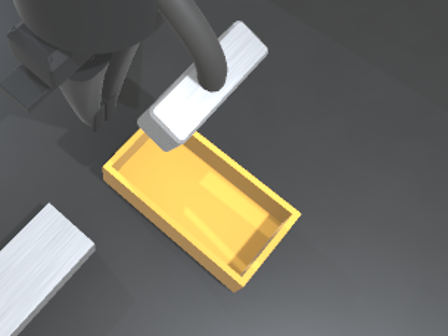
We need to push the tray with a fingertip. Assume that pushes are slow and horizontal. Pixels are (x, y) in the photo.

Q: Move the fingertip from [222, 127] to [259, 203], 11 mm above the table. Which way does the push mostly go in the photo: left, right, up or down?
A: down

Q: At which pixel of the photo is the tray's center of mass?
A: [196, 197]

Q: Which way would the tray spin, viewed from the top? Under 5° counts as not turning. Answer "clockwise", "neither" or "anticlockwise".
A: clockwise
